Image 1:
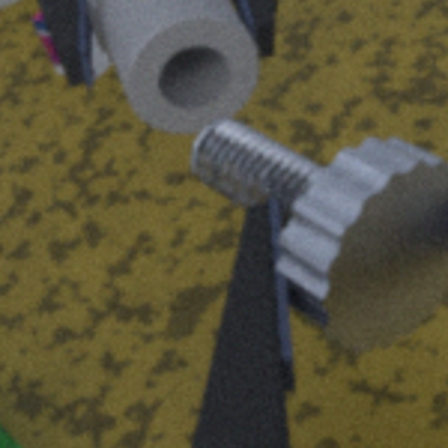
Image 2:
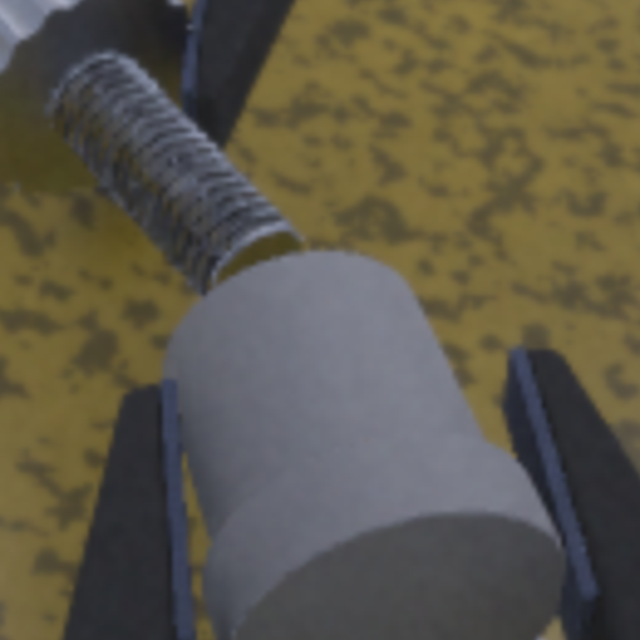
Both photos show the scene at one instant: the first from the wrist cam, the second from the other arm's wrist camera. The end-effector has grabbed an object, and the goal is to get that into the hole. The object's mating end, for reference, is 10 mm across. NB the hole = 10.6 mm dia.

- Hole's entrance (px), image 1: (194, 77)
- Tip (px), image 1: (219, 150)
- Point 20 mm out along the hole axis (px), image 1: (235, 158)
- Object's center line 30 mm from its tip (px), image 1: (374, 242)
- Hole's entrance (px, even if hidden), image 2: (292, 349)
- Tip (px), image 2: (258, 274)
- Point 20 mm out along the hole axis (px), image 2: (231, 188)
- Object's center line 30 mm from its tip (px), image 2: (76, 76)
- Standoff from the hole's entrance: 12.9 mm
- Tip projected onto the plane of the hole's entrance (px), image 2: (299, 382)
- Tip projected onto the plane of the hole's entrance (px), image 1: (194, 100)

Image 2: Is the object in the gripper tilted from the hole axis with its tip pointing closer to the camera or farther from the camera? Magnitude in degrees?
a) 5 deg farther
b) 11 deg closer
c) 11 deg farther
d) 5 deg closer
c

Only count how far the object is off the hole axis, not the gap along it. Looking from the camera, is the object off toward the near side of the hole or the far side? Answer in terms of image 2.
Far side

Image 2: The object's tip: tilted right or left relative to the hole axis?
Right
